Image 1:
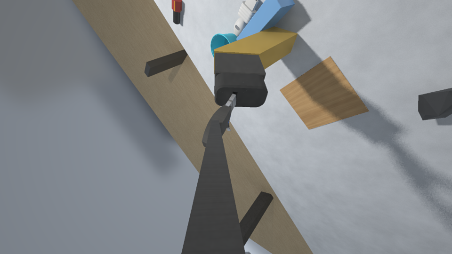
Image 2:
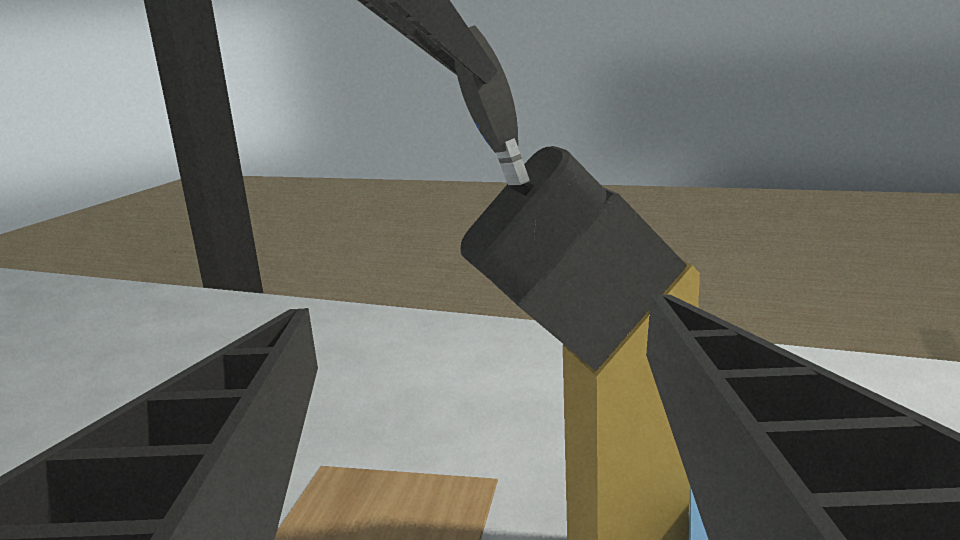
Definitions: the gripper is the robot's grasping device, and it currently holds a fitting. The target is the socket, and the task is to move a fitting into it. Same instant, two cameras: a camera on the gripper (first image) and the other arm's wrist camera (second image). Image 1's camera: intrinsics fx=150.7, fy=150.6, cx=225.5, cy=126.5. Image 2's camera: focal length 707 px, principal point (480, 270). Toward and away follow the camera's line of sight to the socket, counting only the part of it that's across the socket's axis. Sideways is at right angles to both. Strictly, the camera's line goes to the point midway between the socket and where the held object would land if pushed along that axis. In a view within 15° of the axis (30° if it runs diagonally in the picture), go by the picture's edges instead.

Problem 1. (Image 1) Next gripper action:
Tilt the fitting's back end 30° right and 6° towards the camera, pivoting on its tip. Turn it 4° clockwise, as seen from its back end. Then guide it straight in.
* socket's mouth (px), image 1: (234, 98)
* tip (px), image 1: (234, 99)
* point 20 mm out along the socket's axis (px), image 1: (235, 112)
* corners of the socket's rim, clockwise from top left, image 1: (232, 91), (237, 91), (235, 104), (231, 103)
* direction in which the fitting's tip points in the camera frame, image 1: [0.45, -0.77, 0.45]
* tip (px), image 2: (518, 183)
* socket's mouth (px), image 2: (521, 186)
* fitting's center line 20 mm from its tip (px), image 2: (499, 129)
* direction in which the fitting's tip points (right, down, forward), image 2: [0.35, 0.91, 0.22]
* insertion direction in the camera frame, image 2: [0.68, 0.58, 0.44]
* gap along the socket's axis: 2 mm
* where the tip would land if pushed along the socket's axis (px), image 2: (522, 186)
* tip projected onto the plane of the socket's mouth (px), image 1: (234, 97)
